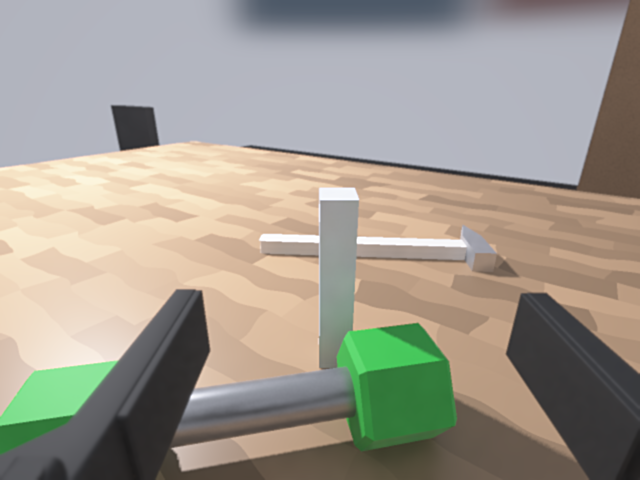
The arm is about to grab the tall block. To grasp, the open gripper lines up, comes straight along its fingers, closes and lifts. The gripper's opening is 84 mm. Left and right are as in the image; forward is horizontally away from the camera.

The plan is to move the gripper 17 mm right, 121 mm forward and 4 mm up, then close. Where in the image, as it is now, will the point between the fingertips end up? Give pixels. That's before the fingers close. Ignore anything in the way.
[367, 190]

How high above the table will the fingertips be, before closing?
113 mm

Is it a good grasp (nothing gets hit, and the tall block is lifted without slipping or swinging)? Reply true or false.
true

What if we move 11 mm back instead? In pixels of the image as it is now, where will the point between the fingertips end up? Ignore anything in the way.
[363, 349]

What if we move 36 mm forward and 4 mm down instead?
[349, 273]

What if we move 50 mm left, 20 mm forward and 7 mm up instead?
[196, 266]

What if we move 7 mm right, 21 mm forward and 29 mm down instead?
[367, 354]
